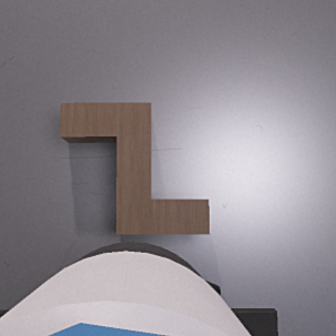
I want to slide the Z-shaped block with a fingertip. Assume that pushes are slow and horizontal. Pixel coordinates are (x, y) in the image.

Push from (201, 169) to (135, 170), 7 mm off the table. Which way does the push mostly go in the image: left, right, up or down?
left

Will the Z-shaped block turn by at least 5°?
No.
